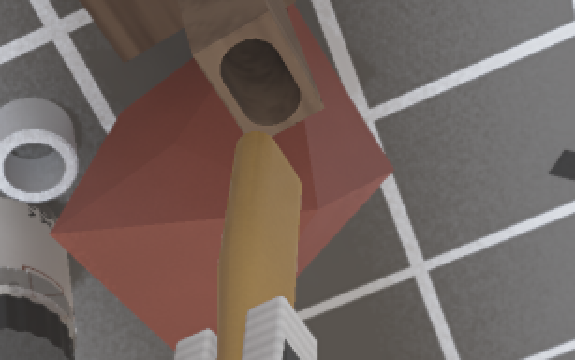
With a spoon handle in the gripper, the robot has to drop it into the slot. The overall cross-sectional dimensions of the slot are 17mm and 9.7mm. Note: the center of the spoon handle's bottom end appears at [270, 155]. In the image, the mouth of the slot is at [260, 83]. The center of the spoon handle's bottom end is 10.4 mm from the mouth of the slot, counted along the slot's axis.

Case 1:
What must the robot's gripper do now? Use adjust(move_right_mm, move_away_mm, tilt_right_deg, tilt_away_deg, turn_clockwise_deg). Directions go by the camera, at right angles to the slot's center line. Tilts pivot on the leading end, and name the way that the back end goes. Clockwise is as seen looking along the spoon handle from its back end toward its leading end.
adjust(2.1, -5.9, 12, 10, 4)
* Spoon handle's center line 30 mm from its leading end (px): [258, 265]
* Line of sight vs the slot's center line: 34 deg
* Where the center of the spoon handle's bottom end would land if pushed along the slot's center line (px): [257, 117]
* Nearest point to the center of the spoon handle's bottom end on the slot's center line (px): [273, 121]
